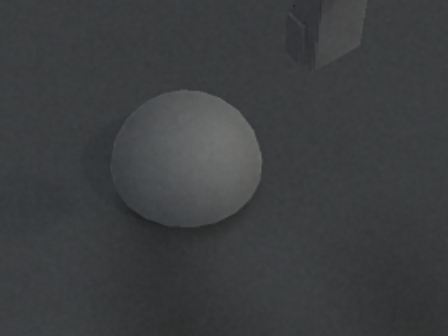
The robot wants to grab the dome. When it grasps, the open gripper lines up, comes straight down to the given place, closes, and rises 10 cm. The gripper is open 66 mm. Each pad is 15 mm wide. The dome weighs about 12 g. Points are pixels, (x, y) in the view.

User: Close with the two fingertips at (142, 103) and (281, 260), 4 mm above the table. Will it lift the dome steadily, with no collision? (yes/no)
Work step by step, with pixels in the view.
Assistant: Way in: clear.
The fingers overlap it by 17 mm from their tips.
Width at the pads: 40 mm
Once gripped, the pads press on it about 15° from head-on.
Weight: about 12 g
Center of mass: (185, 148), 1 mm horizontally from the middle of where it's gripped
The pads can hold that.
Answer: yes
